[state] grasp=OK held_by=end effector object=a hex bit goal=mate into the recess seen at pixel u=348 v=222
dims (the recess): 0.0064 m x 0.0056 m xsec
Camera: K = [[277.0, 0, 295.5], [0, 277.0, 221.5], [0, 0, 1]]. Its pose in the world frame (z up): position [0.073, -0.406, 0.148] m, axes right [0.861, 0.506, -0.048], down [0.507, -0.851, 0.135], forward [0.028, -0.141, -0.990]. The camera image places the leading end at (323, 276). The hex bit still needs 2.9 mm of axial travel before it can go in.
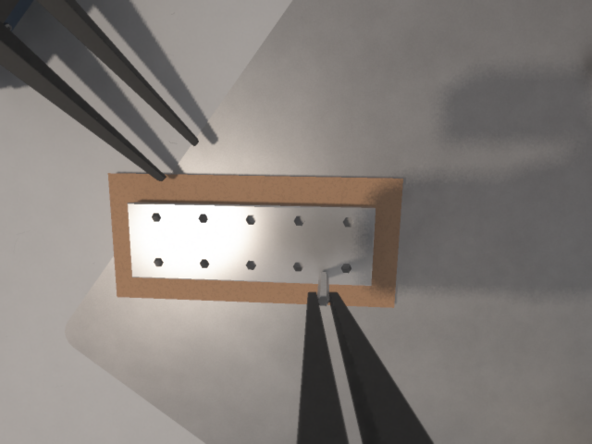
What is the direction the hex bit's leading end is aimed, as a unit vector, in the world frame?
[0.06, 0.00, -1.00]
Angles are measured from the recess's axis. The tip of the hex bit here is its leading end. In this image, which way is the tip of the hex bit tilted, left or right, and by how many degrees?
Right, 3 degrees
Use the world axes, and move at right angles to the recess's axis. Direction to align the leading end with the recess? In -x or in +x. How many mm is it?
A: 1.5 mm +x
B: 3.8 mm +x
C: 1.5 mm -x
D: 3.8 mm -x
D
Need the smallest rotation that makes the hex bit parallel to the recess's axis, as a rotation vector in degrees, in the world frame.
[0, 4, 0]
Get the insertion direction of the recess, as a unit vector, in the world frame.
[0.00, 0.00, -1.00]
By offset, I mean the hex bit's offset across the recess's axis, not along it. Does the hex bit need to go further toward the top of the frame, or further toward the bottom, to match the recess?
Further toward the top
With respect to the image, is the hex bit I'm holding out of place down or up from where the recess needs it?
down
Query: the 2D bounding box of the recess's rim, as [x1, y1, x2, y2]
[343, 217, 353, 227]
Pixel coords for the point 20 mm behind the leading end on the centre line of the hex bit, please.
(323, 288)
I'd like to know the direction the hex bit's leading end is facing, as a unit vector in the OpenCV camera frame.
[0.10, -0.10, 0.99]
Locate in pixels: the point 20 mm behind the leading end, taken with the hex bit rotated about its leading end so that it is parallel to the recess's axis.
(325, 289)
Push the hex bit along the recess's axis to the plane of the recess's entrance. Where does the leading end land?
(323, 274)
